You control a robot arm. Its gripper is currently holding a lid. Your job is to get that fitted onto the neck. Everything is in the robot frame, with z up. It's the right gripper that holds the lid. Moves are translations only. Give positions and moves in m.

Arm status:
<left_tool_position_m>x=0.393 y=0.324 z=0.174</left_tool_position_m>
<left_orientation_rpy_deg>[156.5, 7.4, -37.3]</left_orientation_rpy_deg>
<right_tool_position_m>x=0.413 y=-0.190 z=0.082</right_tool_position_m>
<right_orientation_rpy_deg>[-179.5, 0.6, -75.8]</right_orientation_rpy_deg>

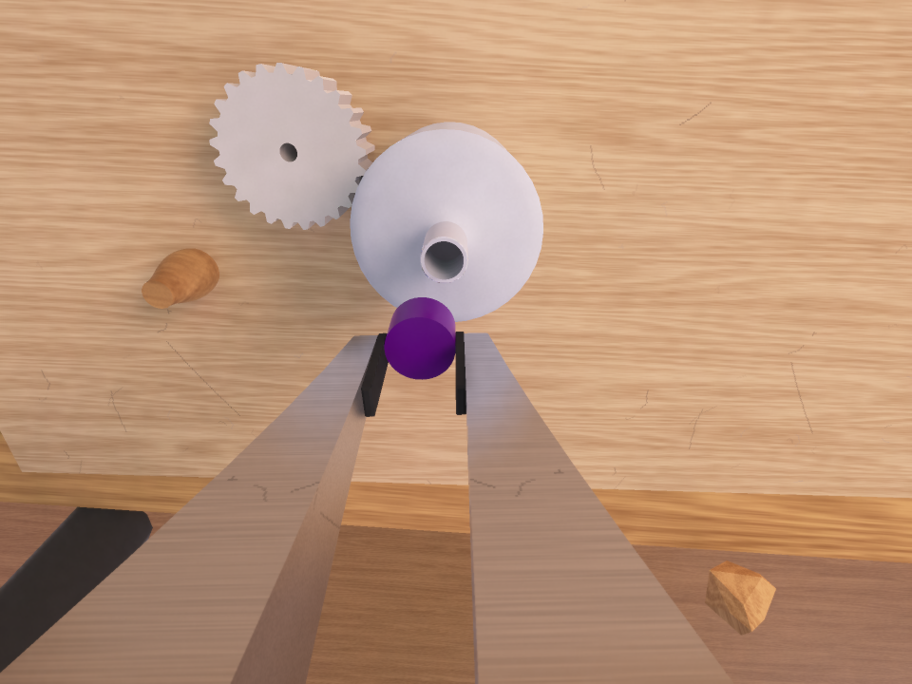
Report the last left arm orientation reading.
[156.5, 7.4, -37.3]

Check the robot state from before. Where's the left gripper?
x=0.393 y=0.324 z=0.174

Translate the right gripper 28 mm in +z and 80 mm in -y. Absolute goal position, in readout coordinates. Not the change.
x=0.413 y=-0.270 z=0.110
